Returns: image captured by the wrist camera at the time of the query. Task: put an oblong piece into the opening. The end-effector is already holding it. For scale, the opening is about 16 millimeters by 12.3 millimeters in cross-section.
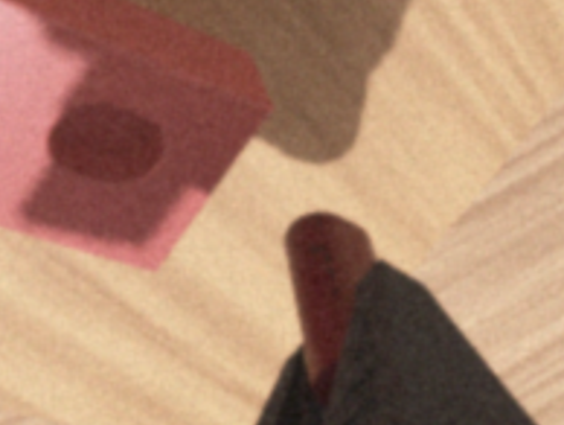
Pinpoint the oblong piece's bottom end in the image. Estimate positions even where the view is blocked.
(328, 243)
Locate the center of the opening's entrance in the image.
(107, 147)
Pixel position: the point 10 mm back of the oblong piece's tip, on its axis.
(338, 286)
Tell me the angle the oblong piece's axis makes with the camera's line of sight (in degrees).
39.4
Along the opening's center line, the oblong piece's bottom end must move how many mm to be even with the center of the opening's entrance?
3.6 mm
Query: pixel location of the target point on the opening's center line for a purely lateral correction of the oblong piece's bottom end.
(110, 164)
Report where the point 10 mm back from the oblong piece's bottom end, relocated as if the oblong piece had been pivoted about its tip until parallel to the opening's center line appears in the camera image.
(350, 291)
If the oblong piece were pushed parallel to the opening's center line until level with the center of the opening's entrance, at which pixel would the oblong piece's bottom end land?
(320, 227)
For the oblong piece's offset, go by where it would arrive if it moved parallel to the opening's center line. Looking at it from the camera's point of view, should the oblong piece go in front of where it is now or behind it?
front
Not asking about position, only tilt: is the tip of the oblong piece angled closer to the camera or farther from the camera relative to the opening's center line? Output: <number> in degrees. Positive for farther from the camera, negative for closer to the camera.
9.1
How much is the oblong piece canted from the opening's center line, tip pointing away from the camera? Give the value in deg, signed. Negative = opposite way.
9.1
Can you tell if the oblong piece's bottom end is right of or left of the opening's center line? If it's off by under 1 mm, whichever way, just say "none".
Right
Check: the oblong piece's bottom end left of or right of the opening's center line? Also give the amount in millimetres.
25.0 mm right
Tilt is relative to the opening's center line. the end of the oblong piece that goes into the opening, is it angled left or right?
right
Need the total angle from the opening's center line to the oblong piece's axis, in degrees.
11.9
